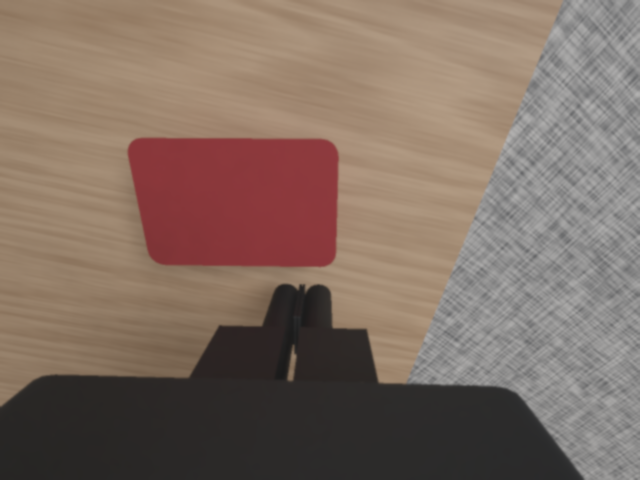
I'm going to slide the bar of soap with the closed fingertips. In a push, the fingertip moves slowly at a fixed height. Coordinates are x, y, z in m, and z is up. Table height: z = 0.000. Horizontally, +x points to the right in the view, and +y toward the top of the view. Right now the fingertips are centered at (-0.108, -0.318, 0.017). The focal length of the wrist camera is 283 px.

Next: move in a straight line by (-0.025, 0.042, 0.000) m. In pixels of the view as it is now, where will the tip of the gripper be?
(246, 218)

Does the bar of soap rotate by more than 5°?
No.
